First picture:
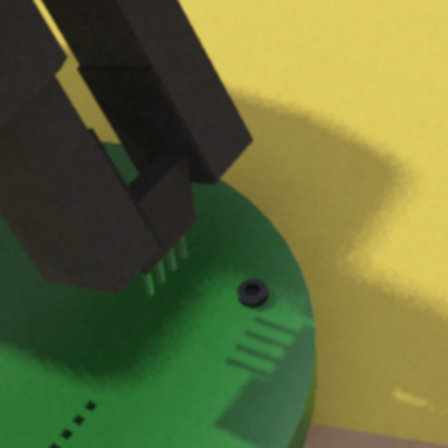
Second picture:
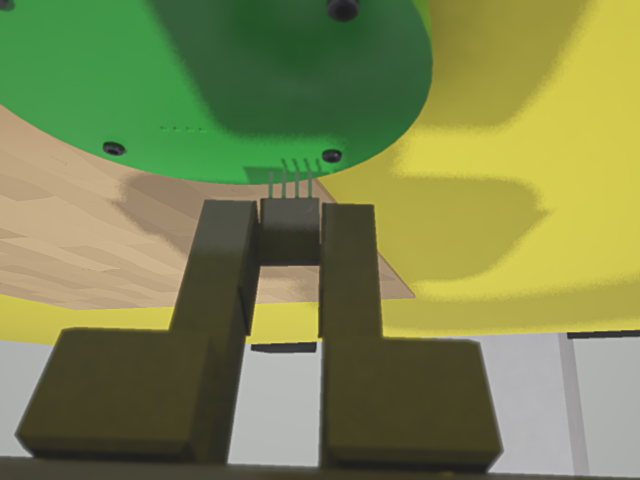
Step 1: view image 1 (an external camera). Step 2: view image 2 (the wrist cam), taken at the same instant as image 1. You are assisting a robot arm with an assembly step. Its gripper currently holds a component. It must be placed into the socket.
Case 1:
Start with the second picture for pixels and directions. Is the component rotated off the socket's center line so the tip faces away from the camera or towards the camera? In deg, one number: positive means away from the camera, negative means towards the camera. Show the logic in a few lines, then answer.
Tip at x=290, y=172
10 mm back along its center line: x=290, y=219
If it were straight, that would be at x=287, y=220
The difference has a component of 1.0 px towards the camera
At about 1.9 px/mm, that's 1.0 / 1.9 = 0.5 mm
Its rear end leans asin(0.5 / 10) = 3° that way, so its tip points away from the camera
=> 3
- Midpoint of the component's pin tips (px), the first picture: x=167, y=274
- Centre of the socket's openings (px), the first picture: x=73, y=426
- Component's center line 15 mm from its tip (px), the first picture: x=153, y=197
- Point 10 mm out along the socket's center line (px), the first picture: x=61, y=383
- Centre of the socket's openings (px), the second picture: x=183, y=129
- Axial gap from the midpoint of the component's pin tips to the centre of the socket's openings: 8.6 mm
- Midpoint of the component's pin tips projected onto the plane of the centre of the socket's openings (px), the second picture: x=292, y=134
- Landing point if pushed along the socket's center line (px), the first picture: x=174, y=312
